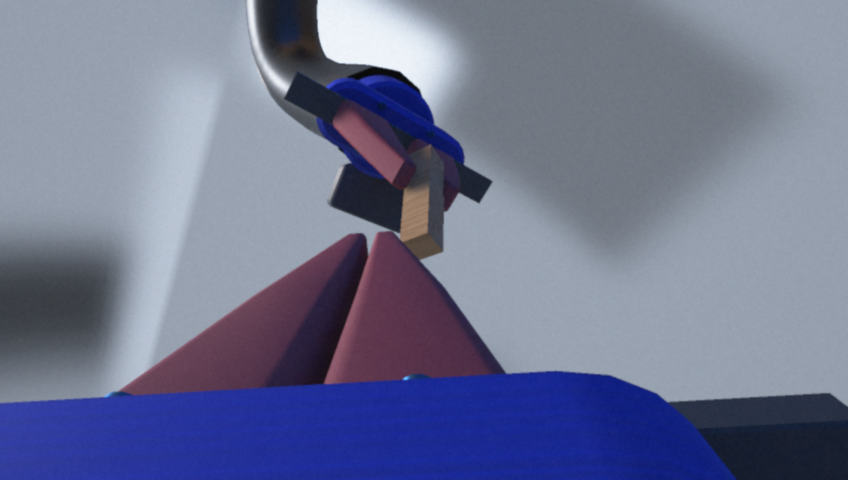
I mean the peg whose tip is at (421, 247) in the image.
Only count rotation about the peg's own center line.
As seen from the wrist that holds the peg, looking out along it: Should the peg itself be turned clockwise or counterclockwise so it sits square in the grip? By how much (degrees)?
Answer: 27.2° clockwise
